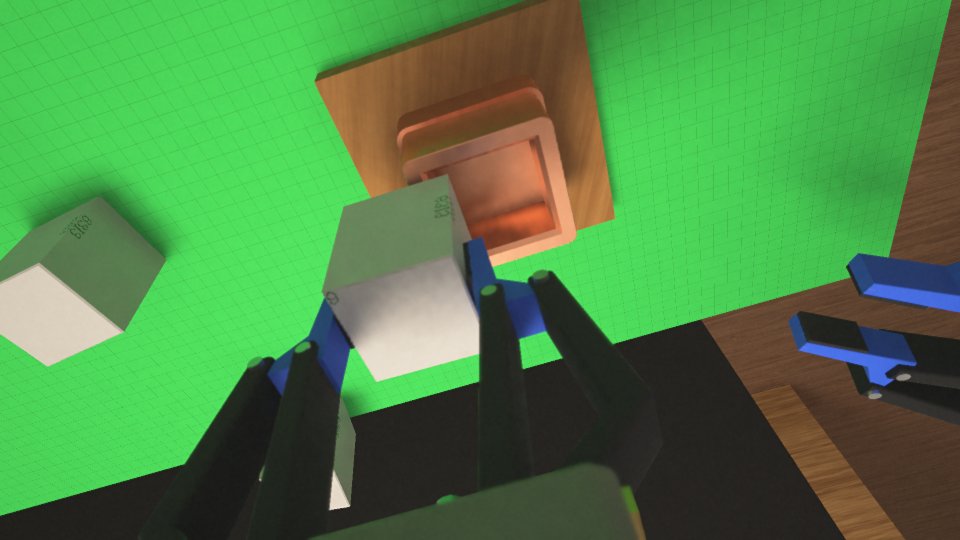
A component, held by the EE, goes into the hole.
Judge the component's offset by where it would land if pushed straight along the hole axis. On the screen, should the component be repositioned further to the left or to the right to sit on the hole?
It should be repositioned further to the right.
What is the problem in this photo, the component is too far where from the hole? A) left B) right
A
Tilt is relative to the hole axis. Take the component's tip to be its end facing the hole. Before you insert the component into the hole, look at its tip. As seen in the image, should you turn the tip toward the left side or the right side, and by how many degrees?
The left side, 2 degrees
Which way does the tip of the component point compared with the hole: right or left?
Right
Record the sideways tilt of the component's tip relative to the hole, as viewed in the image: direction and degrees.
Right, 2°
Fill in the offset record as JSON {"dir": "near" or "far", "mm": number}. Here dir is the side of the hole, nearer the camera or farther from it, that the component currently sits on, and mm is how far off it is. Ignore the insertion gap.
{"dir": "far", "mm": 6.2}
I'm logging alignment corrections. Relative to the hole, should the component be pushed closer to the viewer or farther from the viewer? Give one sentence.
It should be pushed closer to the viewer.
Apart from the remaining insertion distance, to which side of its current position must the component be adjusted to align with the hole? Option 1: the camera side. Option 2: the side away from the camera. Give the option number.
1
